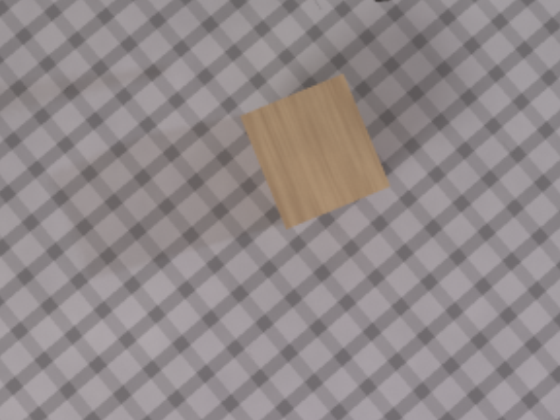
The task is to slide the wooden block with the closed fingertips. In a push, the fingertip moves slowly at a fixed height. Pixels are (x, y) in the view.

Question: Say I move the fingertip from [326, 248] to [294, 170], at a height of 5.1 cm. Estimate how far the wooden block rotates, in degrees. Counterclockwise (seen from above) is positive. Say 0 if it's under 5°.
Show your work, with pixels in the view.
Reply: In the view, it goes mostly up.
The center of mass is at [313, 155].
The push's line passes left of the center of mass.
Pushing up, left of the center of mass, turns it clockwise.
Answer: -25
